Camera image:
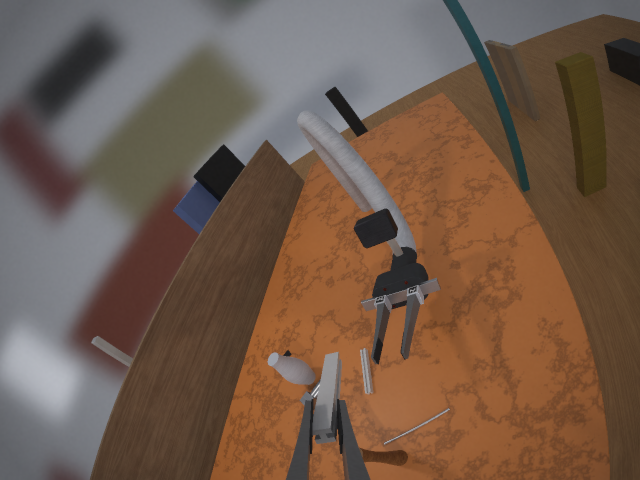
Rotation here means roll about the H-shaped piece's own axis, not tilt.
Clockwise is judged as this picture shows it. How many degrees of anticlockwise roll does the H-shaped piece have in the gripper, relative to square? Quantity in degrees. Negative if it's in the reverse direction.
+18

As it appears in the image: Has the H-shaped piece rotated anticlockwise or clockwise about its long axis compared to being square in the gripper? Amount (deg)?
anticlockwise, 18 degrees

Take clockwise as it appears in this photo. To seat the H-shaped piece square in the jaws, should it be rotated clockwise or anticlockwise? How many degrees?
clockwise, 18 degrees
